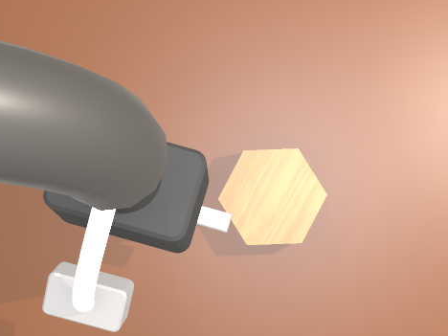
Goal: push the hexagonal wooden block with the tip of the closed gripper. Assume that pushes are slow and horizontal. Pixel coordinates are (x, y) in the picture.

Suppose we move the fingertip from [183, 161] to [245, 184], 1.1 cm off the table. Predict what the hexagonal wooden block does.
It slides along with almost no turn.

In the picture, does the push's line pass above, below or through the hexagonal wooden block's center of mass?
Through it

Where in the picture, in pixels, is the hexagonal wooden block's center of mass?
[273, 196]

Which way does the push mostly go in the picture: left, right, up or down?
right
